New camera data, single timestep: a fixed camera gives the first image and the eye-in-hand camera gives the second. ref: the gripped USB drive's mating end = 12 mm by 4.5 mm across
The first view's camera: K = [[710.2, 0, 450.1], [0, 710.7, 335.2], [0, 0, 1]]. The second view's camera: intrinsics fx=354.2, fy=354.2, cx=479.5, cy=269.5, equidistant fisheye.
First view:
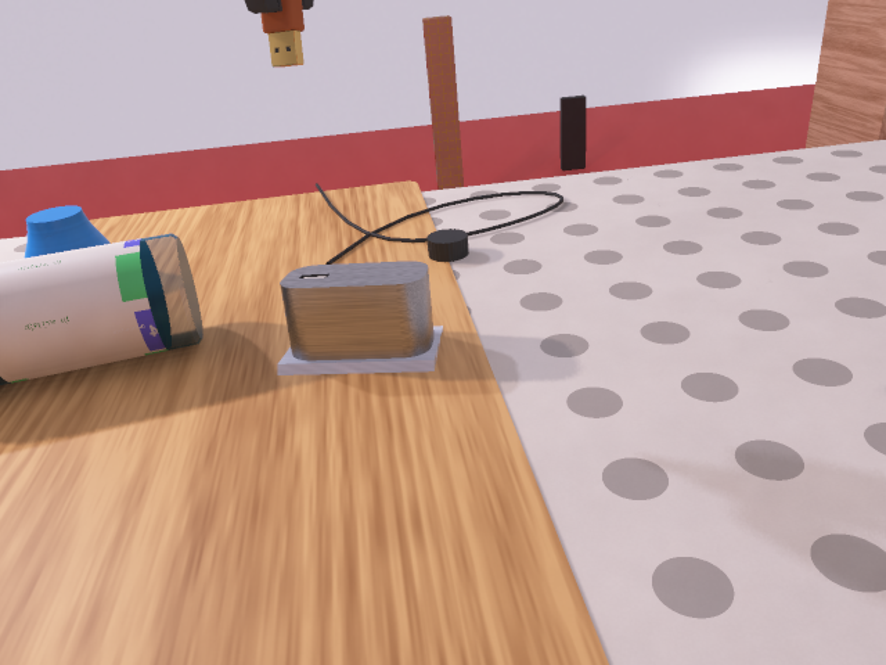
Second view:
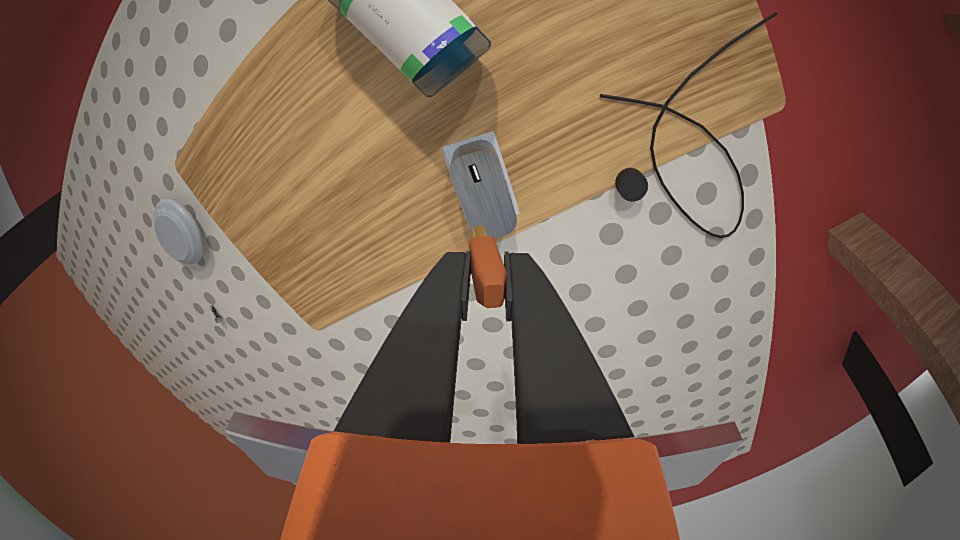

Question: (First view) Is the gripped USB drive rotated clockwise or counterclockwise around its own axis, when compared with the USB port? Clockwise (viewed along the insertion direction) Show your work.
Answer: Across its tip, its midline runs from (275, 67) to (301, 64)
Matched to the USB port, that would run from (272, 67) to (303, 64)
So it's rolled about 18° clockwise
Final answer: clockwise
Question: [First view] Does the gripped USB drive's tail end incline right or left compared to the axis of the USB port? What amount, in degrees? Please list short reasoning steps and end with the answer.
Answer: Tip at (288, 65)
10 mm back along its center line: (284, 37)
If it were straight, that would be at (283, 37)
The difference has a component of 0.9 px right
At about 2.7 px/mm, that's 0.9 / 2.7 = 0.3 mm
Its tail end leans asin(0.3 / 10) = 2° that way, so its tip points left
Final answer: right, 2°
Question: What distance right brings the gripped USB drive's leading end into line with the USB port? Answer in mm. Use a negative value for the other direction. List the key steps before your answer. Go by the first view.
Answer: Tip at (288, 65), USB port at (314, 276)
Gap along the axis ≈ 83.9 mm
Pushed straight in, it lands at (319, 275)
Its miss has a component of 5.0 px right
Scale that way ≈ 2.38 px/mm
Offset = 5.0 / 2.38 = 2.1 mm
Final answer: -2.1
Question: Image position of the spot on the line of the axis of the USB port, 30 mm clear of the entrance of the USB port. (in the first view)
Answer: (303, 206)
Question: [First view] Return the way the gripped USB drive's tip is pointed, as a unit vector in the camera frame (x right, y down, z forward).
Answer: [0.06, 0.96, 0.28]
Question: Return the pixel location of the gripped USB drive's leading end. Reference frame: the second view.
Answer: (478, 238)
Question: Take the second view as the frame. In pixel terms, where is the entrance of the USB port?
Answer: (474, 173)
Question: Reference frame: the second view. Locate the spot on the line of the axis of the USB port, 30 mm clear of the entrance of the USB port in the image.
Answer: (475, 189)
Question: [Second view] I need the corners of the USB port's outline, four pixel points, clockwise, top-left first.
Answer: (467, 165), (475, 163), (481, 181), (474, 183)
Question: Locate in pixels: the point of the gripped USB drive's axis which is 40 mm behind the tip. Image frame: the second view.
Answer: (493, 294)
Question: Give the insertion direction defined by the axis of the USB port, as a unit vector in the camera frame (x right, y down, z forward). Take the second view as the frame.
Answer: [-0.02, -0.55, 0.84]
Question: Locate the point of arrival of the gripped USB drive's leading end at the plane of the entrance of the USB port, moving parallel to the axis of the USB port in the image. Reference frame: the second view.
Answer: (476, 176)
